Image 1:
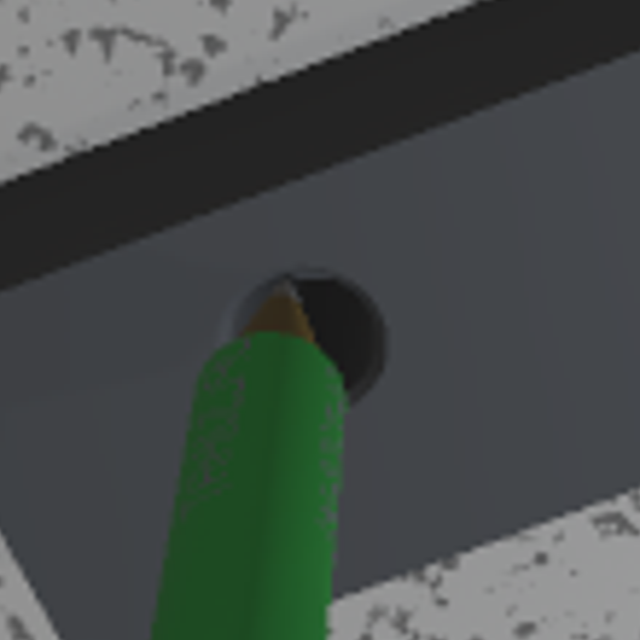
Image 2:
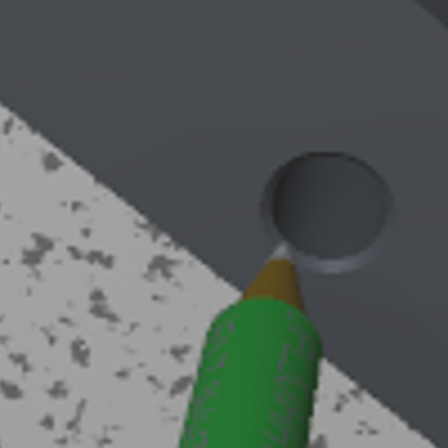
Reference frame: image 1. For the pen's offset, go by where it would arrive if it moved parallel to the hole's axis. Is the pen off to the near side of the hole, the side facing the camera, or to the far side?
near
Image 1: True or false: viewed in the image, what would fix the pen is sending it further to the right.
True
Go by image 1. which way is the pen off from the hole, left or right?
left
